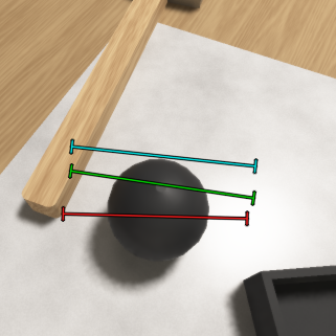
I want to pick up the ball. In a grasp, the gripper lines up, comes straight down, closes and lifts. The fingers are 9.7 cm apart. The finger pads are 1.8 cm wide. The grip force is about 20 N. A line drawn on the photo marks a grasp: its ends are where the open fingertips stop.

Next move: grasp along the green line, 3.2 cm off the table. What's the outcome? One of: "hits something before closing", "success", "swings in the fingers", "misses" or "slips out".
success
